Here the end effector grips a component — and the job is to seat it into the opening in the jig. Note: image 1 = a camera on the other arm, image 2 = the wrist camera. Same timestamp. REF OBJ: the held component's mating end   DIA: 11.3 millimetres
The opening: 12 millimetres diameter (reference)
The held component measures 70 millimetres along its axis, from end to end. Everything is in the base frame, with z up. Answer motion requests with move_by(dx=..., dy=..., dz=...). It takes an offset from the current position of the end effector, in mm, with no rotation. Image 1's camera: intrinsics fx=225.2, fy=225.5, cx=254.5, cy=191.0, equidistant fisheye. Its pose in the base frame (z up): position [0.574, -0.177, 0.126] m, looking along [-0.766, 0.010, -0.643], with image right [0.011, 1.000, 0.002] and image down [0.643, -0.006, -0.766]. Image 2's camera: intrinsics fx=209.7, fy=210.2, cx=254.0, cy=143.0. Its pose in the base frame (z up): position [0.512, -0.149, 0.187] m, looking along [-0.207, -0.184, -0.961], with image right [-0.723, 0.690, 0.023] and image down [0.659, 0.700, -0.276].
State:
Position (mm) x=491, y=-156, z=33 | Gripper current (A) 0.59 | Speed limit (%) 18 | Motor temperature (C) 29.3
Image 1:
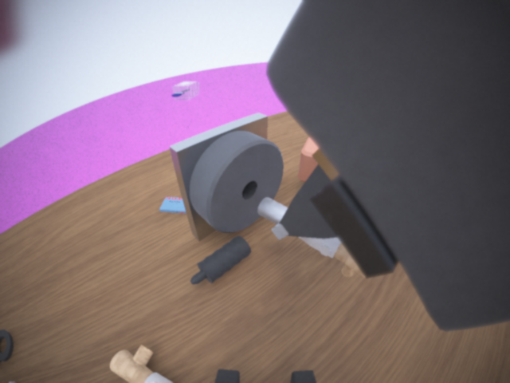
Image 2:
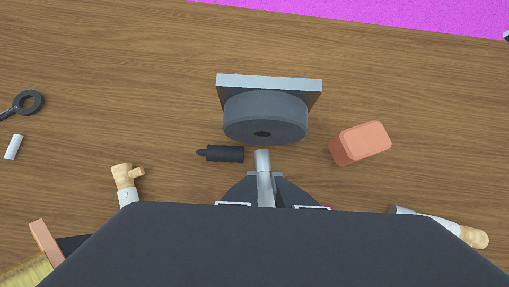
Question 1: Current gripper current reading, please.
0.59 A
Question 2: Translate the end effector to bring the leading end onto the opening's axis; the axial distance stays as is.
move_by(dx=0, dy=0, dz=5)
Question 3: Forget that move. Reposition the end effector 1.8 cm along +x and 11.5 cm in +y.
move_by(dx=18, dy=115, dz=0)
